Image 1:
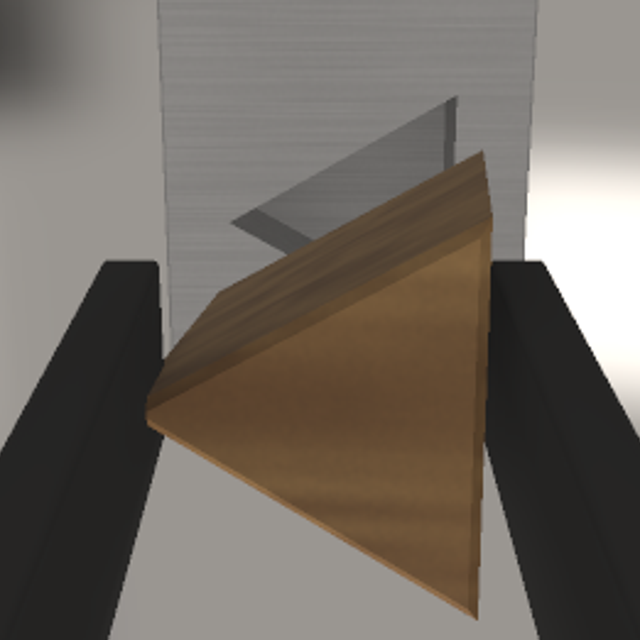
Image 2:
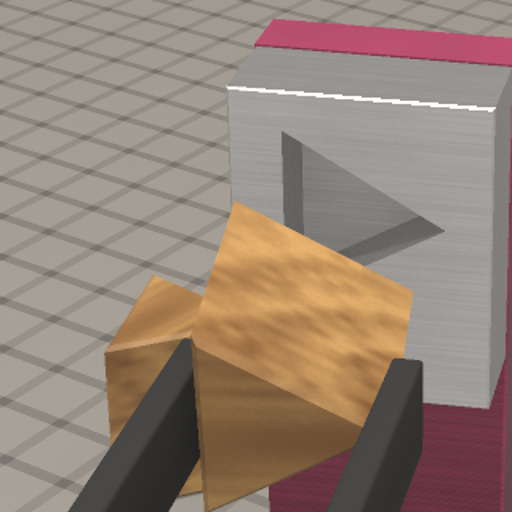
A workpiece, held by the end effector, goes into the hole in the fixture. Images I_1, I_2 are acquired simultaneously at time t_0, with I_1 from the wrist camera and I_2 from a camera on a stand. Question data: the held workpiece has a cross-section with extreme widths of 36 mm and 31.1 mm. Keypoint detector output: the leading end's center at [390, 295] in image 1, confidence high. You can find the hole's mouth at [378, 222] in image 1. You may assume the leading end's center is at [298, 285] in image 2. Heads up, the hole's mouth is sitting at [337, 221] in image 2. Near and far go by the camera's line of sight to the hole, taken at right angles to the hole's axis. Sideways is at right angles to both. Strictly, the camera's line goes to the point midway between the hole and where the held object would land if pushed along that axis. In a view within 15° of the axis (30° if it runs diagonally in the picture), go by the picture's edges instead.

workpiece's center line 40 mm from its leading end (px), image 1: [363, 412]
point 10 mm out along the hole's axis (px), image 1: [381, 242]
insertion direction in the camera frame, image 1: [0.00, -0.29, 0.96]
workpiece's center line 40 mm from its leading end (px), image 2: [264, 420]
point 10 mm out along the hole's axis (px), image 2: [324, 245]
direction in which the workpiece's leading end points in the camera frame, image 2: [-0.01, -0.47, 0.88]
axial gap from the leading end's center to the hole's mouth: 28 mm
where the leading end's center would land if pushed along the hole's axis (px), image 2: [336, 216]
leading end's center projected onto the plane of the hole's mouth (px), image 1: [379, 230]
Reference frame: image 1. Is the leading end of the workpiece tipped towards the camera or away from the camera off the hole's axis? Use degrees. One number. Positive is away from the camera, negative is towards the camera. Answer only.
6
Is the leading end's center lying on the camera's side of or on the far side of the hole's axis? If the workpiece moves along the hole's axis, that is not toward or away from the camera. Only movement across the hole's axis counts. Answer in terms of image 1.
far side
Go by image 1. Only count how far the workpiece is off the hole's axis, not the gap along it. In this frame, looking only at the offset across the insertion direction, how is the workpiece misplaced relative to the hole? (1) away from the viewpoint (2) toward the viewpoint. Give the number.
1
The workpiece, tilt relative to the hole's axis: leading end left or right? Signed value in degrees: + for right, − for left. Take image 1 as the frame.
6
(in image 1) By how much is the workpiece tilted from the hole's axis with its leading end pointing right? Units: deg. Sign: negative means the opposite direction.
6
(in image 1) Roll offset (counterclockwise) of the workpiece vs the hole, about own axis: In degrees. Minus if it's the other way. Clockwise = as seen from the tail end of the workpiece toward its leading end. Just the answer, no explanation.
0
